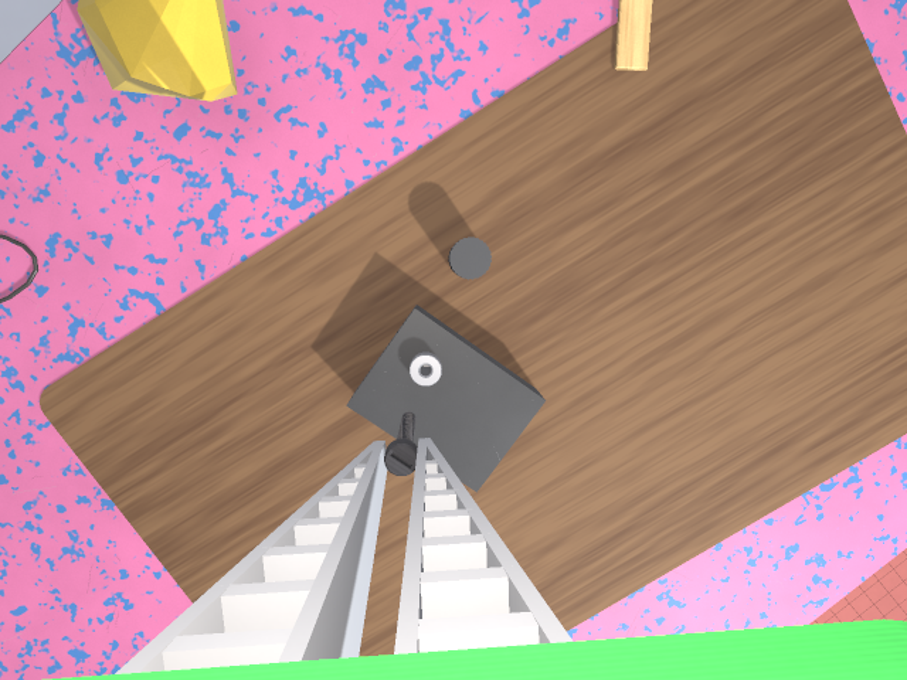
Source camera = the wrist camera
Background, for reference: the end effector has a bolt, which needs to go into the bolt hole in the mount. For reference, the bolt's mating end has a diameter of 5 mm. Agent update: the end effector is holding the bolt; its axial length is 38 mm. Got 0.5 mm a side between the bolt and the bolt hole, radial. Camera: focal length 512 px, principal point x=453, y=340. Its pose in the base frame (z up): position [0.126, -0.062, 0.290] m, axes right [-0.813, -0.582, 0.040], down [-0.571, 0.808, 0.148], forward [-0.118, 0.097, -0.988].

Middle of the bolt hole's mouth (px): x=425, y=370
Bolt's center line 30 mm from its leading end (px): x=403, y=449
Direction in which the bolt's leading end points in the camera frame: [-0.03, -0.15, 0.99]
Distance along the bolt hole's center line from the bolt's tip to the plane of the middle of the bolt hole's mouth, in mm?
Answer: Can't tell exactly from nearly end-on: probably 81 to 108 mm. A look from the side would settle it.
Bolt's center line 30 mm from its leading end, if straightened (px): x=404, y=449
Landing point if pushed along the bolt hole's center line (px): x=416, y=368
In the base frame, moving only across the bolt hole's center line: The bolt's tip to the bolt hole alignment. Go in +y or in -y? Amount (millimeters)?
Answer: -y, 2 mm
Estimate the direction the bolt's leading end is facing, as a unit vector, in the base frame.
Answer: [-0.01, -0.01, -1.00]
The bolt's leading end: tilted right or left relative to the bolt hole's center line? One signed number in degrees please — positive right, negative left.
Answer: 0
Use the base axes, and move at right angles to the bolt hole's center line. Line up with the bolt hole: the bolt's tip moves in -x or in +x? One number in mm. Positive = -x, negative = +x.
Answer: 4
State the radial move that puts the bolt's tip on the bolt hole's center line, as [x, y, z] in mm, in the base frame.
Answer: [-4.3, -1.8, 0.0]
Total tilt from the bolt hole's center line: 0°
